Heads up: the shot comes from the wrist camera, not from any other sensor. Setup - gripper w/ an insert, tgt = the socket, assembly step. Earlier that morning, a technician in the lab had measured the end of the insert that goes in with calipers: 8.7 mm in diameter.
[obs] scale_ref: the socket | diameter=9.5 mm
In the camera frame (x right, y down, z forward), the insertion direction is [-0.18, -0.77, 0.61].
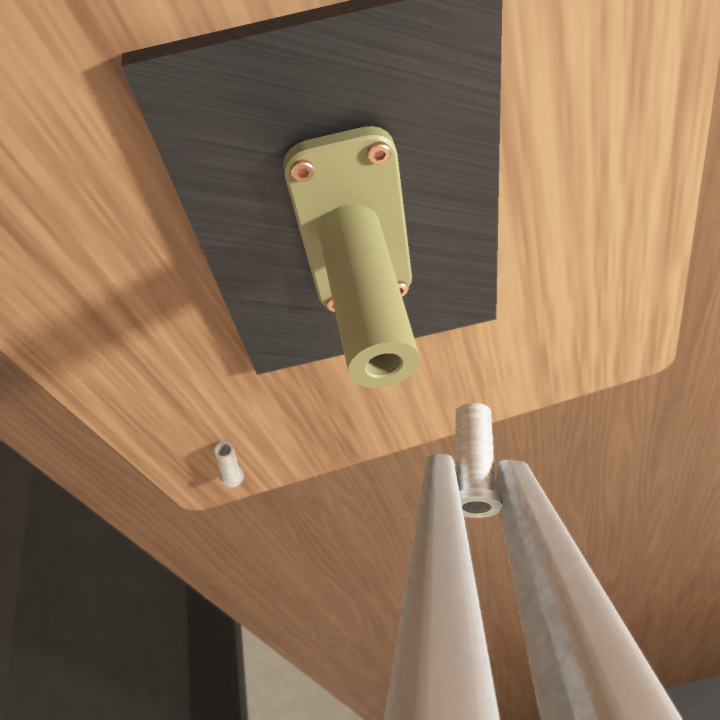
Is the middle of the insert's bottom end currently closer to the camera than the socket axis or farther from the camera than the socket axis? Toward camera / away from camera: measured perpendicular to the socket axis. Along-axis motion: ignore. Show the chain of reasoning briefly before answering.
Tip at (473, 412), socket at (384, 365)
Gap along the axis ≈ 22.8 mm
Pushed straight in, it lands at (449, 342)
Its miss has a component of 3.9 px closer to the camera
Scale that way ≈ 2.25 px/mm
Offset = 3.9 / 2.25 = 1.7 mm
Answer: closer

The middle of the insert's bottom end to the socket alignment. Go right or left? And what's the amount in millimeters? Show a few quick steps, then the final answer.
Tip at (473, 412), socket at (384, 365)
Gap along the axis ≈ 22.8 mm
Pushed straight in, it lands at (449, 342)
Its miss has a component of 69.3 px right
Scale that way ≈ 3.74 px/mm
Offset = 69.3 / 3.74 = 18.5 mm
Answer: left, 18.5 mm

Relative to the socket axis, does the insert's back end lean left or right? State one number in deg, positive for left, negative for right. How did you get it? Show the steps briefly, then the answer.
Tip at (473, 412)
20 mm back along its center line: (475, 486)
If it were straight, that would be at (496, 483)
The difference has a component of 21.2 px left
At about 4.38 px/mm, that's 21.2 / 4.38 = 4.8 mm
Its back end leans asin(4.8 / 20) = 14° that way, so its tip points right
Answer: 14

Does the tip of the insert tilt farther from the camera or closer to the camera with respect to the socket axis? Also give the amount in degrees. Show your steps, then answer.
If it were straight, the insert would be seen about 59° from end-on
It's seen about 59° from end-on
Its back end leans 59 - 59 = 0°
Answer: 0 degrees

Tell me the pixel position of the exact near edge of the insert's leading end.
(471, 403)

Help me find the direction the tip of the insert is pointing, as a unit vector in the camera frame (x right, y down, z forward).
[0.06, -0.82, 0.57]
